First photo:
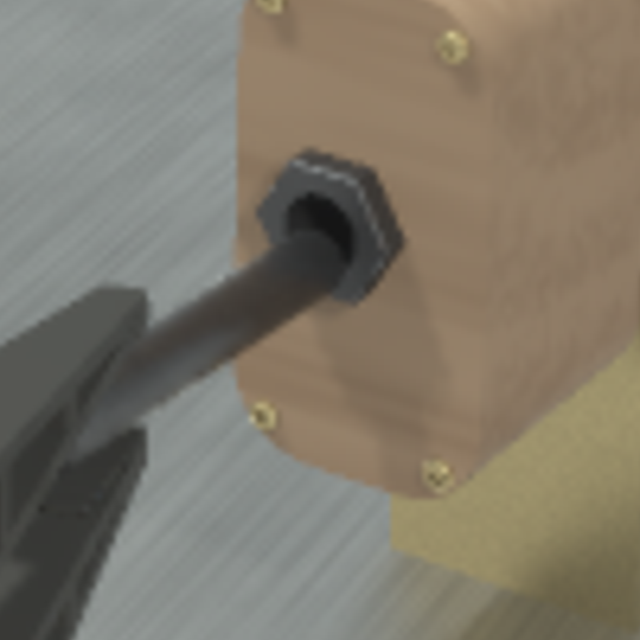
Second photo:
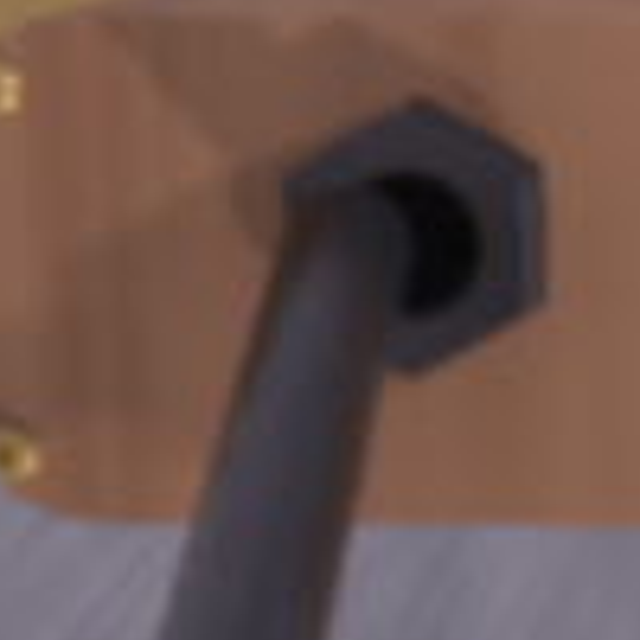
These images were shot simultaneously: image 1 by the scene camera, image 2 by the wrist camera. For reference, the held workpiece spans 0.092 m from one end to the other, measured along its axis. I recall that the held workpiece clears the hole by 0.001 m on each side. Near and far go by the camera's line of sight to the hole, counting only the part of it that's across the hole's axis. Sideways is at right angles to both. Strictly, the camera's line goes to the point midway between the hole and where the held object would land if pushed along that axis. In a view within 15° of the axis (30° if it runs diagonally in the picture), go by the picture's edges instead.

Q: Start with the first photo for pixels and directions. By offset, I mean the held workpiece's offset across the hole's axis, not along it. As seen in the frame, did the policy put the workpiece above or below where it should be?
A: Below
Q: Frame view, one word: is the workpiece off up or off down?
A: down
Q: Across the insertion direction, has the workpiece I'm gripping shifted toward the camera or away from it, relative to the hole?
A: It has shifted away from the camera.
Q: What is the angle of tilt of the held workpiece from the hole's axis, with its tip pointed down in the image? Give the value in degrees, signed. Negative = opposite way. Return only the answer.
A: 1
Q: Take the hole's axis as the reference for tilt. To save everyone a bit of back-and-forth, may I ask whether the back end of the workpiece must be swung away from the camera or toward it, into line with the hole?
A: Away
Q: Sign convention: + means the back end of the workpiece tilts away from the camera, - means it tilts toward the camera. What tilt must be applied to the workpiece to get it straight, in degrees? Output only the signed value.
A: +17
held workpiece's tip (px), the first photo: (311, 265)
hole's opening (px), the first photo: (320, 233)
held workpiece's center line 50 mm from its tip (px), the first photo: (158, 362)
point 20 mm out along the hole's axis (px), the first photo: (231, 293)
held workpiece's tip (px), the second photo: (345, 244)
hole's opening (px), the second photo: (406, 244)
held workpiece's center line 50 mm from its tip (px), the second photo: (260, 577)
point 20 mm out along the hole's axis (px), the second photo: (312, 302)
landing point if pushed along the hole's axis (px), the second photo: (352, 240)
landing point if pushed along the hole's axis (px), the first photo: (317, 260)
